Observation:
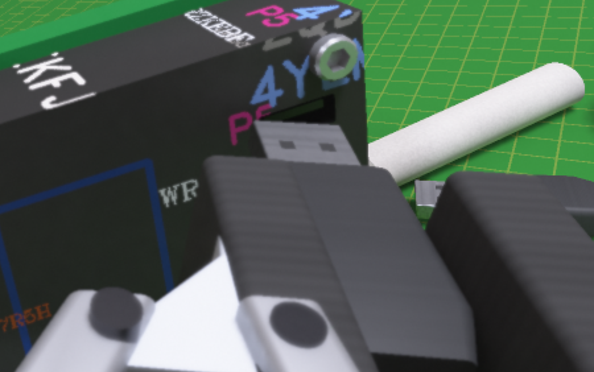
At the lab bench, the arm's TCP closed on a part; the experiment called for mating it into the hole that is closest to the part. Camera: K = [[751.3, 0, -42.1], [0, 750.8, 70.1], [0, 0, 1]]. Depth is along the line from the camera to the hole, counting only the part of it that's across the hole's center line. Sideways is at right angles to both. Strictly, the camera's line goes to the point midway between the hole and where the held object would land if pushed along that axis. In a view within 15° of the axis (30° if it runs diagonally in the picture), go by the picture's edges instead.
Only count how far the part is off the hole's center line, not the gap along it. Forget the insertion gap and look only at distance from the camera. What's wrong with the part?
Too close to the camera.
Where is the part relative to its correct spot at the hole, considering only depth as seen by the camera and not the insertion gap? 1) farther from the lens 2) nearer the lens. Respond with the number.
2
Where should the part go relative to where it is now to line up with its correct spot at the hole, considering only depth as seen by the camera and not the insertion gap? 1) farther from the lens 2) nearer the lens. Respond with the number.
1
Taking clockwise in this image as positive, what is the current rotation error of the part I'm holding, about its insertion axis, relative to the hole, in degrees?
+13.5°
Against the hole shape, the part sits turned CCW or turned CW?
CW
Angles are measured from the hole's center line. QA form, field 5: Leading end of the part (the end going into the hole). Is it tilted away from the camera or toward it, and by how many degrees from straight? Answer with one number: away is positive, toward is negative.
7.5°
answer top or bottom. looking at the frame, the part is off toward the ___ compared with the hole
bottom
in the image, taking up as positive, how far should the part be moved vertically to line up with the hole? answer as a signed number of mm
+2.2 mm
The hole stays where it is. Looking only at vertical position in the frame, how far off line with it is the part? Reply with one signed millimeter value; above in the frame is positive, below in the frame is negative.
-2.2 mm
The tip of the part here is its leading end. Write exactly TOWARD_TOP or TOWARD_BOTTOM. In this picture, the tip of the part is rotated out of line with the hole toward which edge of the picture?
TOWARD_TOP
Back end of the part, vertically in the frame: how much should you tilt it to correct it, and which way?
18.9°, up
